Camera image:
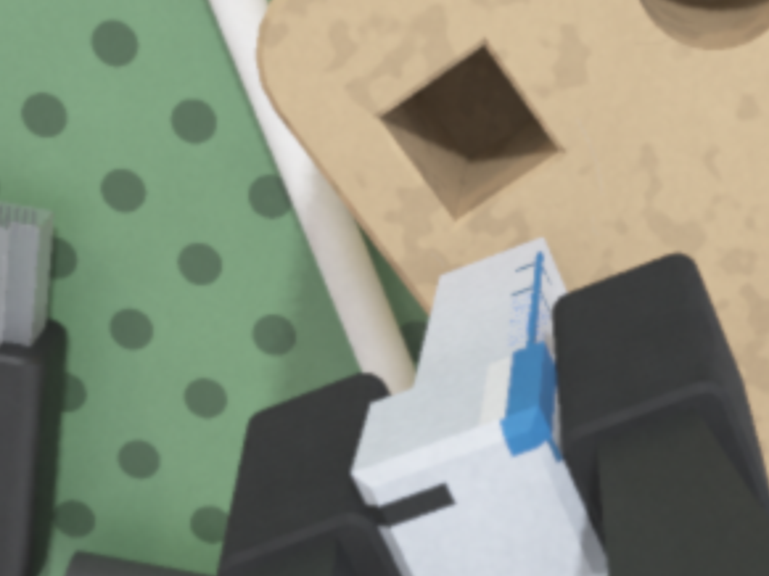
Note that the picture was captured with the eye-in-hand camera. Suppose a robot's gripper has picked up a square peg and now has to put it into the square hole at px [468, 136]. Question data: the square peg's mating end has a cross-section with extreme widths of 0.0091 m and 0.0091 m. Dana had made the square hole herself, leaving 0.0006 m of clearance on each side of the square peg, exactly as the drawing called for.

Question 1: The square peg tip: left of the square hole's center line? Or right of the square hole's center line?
Right
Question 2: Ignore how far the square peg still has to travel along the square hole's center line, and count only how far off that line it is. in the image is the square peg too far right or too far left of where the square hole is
too far right
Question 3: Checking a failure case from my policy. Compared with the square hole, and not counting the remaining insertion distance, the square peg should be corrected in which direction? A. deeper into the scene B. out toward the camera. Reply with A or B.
B
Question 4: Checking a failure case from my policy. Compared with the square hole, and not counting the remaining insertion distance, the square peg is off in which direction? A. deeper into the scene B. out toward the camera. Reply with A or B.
A
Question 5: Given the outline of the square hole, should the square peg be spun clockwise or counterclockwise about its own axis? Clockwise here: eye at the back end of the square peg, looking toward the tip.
Counterclockwise
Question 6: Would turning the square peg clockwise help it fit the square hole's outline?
No.
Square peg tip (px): (513, 304)
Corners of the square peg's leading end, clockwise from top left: (440, 275), (543, 236), (584, 334), (483, 371)
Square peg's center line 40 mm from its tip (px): (484, 519)
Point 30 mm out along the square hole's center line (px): (438, 258)
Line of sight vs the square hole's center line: 16°
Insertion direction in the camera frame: [0.03, -0.42, 0.91]
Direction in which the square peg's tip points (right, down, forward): [0.03, -0.42, 0.91]
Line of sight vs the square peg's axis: 20°
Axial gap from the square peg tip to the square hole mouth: 0.1 mm
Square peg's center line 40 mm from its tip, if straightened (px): (484, 519)
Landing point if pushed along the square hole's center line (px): (513, 304)
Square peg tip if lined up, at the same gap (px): (468, 136)
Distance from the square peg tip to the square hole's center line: 14.5 mm
